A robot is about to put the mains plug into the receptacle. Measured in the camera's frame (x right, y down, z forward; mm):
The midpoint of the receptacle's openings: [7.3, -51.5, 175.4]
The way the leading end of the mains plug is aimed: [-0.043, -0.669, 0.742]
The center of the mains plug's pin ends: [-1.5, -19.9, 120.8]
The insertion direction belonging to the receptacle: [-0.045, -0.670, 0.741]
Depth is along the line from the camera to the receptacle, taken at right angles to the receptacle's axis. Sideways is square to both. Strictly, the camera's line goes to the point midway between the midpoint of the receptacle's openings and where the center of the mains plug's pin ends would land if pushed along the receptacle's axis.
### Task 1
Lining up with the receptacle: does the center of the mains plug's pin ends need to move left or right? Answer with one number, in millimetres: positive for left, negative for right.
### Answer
-10.0
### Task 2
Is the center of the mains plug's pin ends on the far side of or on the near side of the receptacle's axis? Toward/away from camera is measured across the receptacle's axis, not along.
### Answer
Near side
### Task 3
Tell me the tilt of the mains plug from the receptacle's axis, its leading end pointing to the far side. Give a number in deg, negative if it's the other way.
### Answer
0
